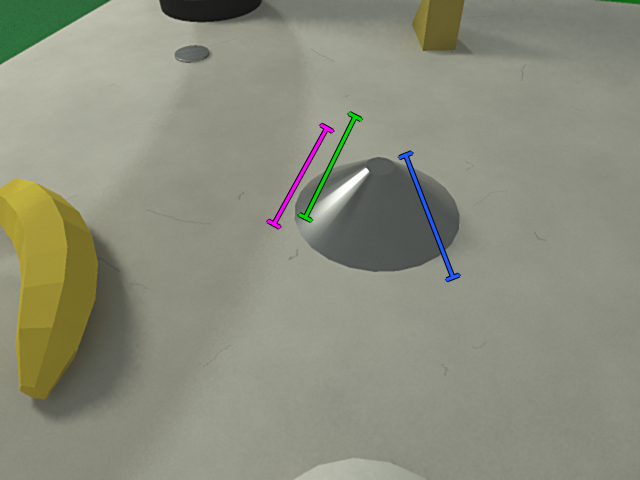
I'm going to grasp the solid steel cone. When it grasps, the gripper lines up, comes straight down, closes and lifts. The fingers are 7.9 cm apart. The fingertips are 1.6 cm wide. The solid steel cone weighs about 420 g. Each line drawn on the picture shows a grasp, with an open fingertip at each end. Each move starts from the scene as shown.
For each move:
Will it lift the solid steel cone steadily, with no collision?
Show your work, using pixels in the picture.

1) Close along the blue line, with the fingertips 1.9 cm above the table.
Open fingertips: [405, 155] and [452, 277]
Way in: clear.
The fingers overlap it by 0.6 cm from their tips.
They meet a corner or a slope.
That's too steep for friction to hold.
Answer: No

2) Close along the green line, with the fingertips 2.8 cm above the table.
Open fingertips: [305, 217] and [355, 116]
Way in: clear.
Between the pads: nothing. They close 0.6 cm short of it.
Answer: No
